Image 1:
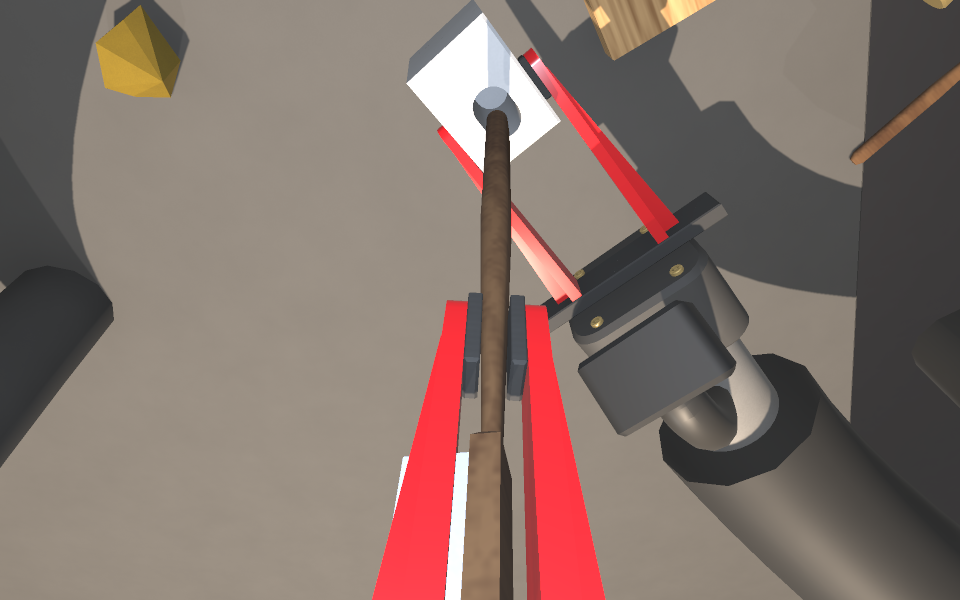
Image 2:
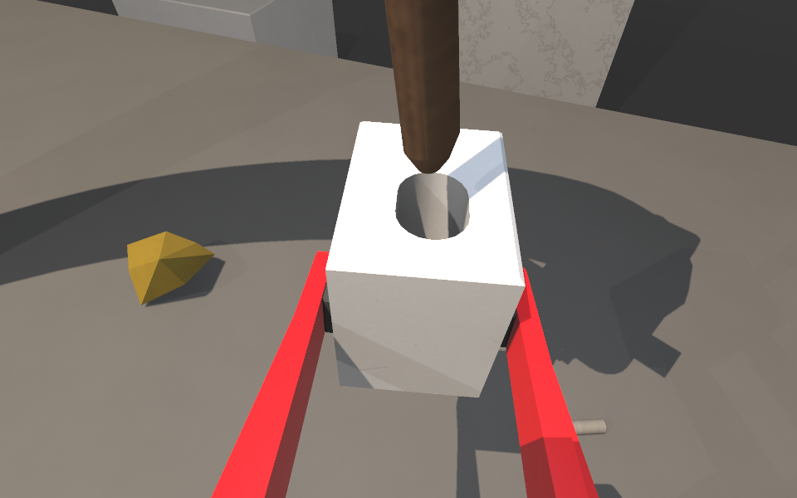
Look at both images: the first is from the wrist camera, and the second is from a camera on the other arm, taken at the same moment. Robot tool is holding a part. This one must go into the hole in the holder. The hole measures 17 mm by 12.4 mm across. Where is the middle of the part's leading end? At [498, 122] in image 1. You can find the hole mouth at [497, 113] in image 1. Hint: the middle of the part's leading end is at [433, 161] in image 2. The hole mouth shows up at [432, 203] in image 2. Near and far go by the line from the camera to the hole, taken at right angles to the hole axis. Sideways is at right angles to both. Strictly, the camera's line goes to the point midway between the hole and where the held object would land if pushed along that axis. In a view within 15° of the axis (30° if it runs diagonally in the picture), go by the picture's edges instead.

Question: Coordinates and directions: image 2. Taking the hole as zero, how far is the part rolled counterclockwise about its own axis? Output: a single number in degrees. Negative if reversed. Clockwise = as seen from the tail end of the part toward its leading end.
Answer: -29

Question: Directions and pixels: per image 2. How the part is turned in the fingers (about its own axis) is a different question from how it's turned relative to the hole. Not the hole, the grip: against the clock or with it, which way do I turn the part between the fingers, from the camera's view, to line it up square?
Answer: with

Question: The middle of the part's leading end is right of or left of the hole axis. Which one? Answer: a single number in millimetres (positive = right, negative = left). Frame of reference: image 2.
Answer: -0.7

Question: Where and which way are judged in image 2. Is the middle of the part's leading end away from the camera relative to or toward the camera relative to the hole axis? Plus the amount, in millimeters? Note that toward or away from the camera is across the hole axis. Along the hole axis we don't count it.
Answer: 0.0 mm

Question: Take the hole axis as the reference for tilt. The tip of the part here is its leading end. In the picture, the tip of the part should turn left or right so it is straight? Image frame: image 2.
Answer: left
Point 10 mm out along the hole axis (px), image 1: [500, 122]
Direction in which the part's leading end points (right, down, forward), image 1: [0.03, -0.65, 0.76]
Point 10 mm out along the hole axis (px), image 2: [439, 154]
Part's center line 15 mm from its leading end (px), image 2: [427, 68]
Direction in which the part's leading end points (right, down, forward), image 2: [0.11, 0.67, 0.73]
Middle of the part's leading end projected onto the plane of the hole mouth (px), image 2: [428, 202]
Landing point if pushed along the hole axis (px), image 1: [495, 114]

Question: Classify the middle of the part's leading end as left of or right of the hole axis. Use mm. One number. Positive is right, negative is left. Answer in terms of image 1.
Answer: -0.7

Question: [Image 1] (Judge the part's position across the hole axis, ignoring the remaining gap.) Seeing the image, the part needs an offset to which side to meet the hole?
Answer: The right
